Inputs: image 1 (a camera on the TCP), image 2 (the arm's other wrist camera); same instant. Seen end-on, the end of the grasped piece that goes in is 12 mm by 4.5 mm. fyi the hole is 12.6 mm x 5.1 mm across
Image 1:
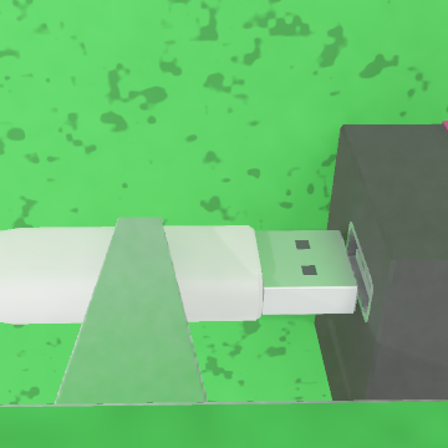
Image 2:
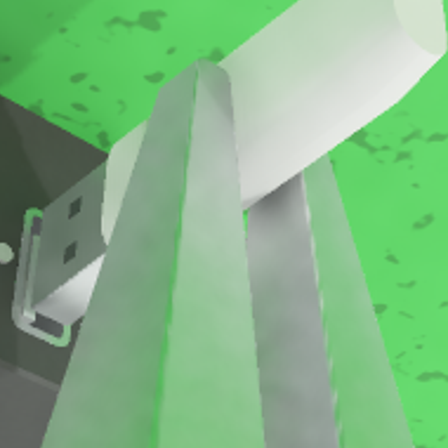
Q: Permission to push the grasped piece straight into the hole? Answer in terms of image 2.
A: Yes. It's lined up and straight, so guide it straight in.
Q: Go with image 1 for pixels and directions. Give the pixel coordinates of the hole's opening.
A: (358,270)
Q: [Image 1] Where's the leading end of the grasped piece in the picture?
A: (347,270)
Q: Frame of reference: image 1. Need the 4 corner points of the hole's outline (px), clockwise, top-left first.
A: (351,225), (371,286), (366,317), (346,255)
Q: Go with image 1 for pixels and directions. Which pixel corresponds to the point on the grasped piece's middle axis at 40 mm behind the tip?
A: (39,274)
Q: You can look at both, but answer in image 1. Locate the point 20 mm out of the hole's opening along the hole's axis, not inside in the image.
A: (205,271)
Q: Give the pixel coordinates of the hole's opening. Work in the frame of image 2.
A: (46,275)
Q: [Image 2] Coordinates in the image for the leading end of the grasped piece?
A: (54,267)
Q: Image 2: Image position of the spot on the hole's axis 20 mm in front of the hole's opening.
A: (181,175)
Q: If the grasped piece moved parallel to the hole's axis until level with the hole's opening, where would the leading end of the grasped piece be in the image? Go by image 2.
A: (45,273)
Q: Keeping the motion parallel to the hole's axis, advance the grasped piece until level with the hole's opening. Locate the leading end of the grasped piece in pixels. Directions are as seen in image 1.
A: (358,270)
